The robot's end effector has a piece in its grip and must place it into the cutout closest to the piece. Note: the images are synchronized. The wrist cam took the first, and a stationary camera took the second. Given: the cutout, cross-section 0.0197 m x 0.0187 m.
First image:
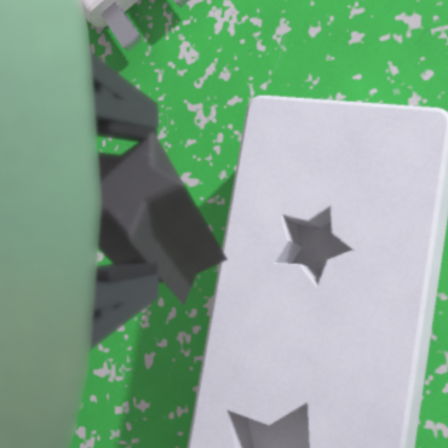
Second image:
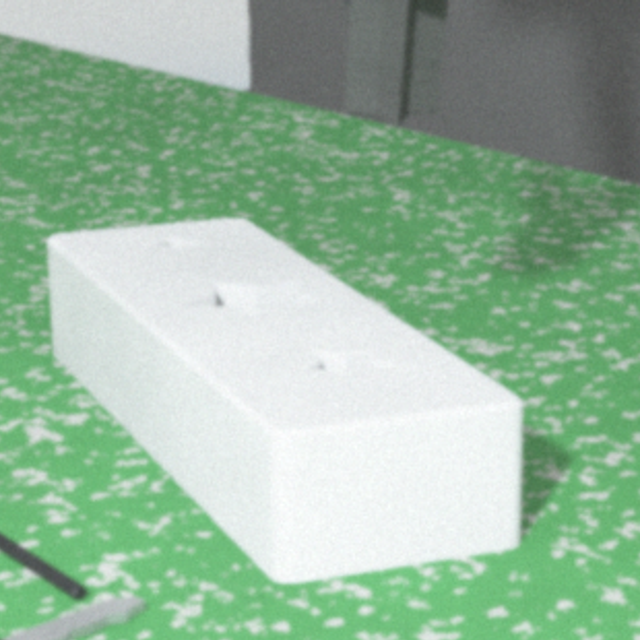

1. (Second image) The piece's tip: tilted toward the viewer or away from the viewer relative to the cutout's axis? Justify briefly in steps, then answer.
If it were straight, the piece would be seen about 79° from end-on
It's seen about 62° from end-on
Its tail end leans 79 - 62 = 17° toward the viewer, so its tip points away from the viewer
So: away
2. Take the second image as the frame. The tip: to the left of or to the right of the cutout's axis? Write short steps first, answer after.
Tip at (387, 107), cutout at (346, 362)
Gap along the axis ≈ 49.3 mm
Pushed straight in, it lands at (387, 342)
Its miss has a component of 40.8 px to the right
Scale that way ≈ 4.86 px/mm
Offset = 40.8 / 4.86 = 8.4 mm
So: right
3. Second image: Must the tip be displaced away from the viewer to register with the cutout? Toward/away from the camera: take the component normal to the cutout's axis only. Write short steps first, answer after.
The second image: tip at (387, 107), cutout at (346, 362)
The first image: tip at (177, 258), cutout at (310, 243)
Let g be the gap along the axis, d the offset away from the second image's camera, and s the offset to the right in the second image
s ≈ 8.4 mm
In the second image it looks 51.3 mm out along the axis: 0.96 g + 0.29 d = 51.3
In the first image it looks 13.8 mm across the axis (down is positive): 1.0 d - 0.08 s = 13.8
Solving: g = 49.1 mm, d = 14.5 mm
So: no
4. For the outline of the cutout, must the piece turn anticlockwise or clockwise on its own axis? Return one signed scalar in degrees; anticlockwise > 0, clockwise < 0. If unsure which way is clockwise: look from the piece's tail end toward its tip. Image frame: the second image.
-7
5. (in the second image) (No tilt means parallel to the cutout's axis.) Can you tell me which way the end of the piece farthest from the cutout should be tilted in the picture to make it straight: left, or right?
Left
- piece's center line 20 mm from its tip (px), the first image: (145, 213)
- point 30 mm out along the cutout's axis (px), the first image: (278, 227)
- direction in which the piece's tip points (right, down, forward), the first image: [0.25, 0.45, 0.86]
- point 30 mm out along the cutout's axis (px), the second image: (346, 217)
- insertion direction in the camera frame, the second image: [-0.01, 0.94, 0.34]
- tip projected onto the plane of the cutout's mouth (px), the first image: (253, 276)
